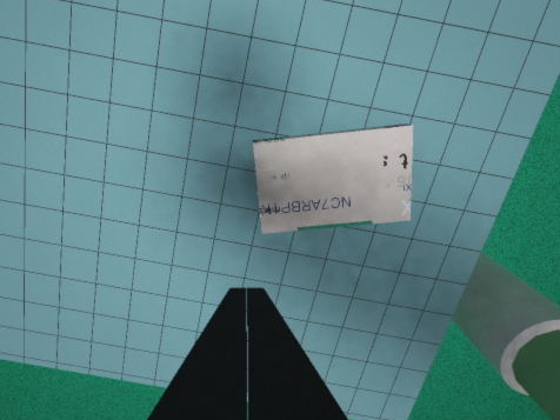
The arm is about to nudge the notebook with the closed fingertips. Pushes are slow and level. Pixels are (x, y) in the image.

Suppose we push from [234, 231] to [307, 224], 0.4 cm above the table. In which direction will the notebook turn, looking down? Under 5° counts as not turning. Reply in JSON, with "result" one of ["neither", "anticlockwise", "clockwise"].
{"result": "anticlockwise"}
